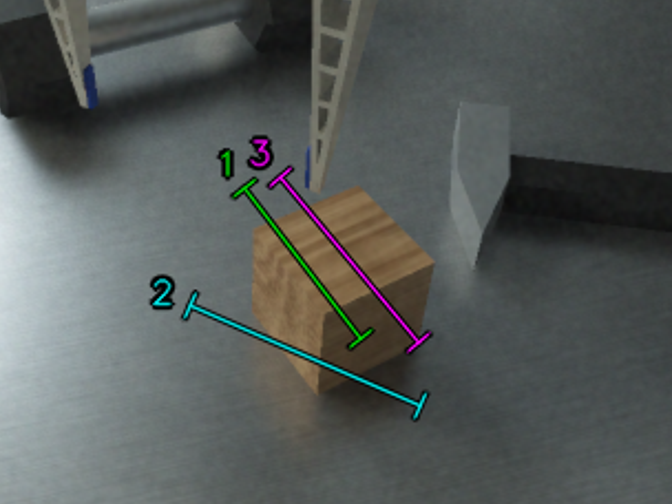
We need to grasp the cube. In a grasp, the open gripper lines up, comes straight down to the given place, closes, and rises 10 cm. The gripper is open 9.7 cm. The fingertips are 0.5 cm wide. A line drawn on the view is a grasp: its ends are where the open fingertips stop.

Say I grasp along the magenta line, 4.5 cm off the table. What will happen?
It's held firmly, and lifts cleanly.
